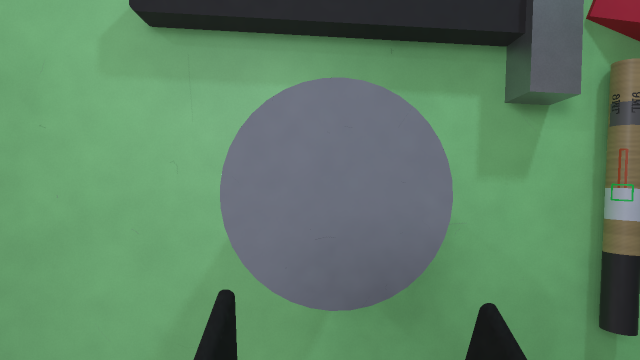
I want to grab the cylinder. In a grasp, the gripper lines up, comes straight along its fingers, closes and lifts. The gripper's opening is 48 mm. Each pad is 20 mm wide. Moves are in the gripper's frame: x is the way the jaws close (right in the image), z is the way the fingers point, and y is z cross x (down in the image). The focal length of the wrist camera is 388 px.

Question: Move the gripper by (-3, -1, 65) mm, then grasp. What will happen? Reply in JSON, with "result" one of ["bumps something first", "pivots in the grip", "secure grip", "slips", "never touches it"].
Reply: {"result": "bumps something first"}

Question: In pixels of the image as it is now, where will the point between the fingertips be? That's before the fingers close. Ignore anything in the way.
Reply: (331, 191)

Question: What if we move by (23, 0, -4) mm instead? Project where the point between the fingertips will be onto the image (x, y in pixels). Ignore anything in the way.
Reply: (472, 355)
